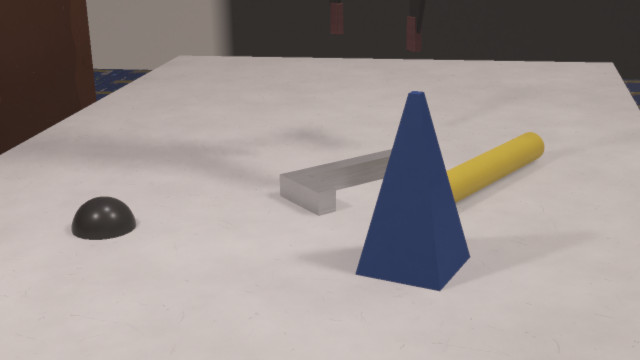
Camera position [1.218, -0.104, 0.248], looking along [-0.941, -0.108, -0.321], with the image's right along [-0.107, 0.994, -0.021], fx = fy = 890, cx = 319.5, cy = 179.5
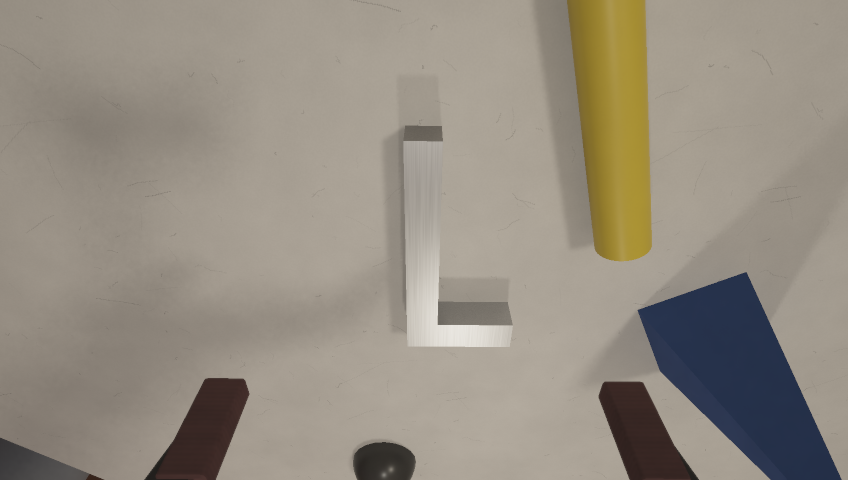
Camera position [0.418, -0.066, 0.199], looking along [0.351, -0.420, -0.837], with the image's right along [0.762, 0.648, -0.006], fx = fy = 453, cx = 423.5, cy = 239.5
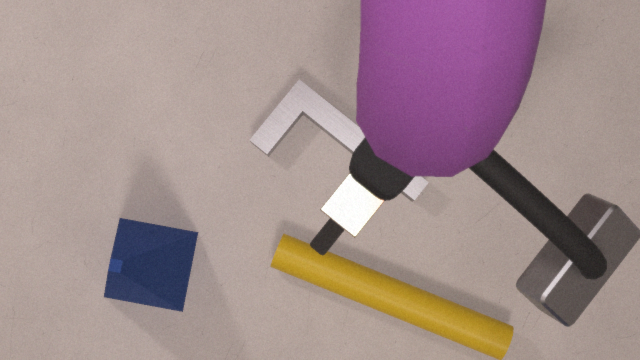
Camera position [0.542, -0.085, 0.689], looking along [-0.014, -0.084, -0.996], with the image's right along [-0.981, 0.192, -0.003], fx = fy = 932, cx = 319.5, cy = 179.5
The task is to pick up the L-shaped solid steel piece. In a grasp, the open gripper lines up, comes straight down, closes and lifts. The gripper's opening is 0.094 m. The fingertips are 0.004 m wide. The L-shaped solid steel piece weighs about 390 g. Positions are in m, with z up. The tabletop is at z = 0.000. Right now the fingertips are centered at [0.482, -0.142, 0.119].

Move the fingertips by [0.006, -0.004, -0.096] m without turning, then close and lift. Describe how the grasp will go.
The fingers miss it, and close on air.
